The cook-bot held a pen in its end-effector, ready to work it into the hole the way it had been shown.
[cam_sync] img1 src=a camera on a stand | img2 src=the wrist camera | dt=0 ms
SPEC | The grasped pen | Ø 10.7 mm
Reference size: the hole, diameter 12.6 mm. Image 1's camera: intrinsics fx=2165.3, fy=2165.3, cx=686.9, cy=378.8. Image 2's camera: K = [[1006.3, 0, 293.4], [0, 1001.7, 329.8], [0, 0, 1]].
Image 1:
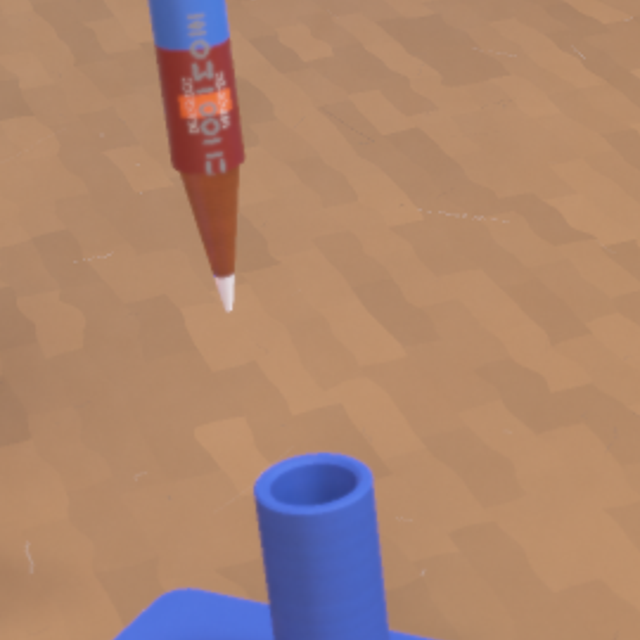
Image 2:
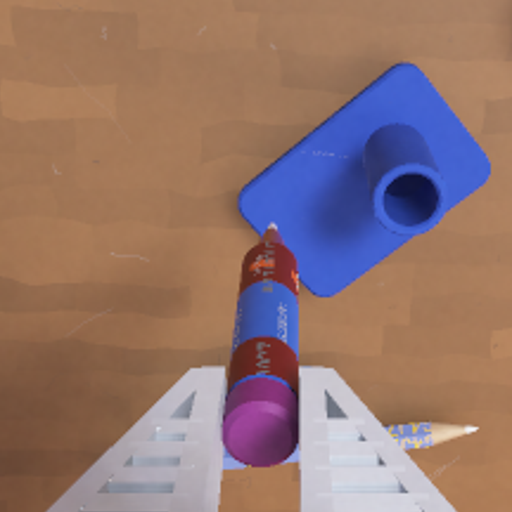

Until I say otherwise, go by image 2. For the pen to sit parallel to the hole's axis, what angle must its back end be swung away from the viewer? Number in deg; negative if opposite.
0
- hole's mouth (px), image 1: (313, 481)
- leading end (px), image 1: (228, 309)
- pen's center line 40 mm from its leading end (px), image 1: (194, 59)
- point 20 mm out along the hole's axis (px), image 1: (298, 358)
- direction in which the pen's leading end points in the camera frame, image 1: [0.02, 0.88, 0.47]
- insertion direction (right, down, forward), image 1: [0.02, 0.88, 0.47]
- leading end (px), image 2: (272, 225)
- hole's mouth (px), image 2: (410, 201)
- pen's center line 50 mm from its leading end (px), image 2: (266, 325)
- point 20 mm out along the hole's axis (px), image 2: (420, 231)
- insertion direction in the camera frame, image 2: [0.00, -0.43, 0.90]
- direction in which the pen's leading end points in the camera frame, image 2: [0.00, -0.43, 0.90]
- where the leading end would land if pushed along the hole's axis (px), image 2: (273, 203)
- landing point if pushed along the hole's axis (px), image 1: (240, 395)
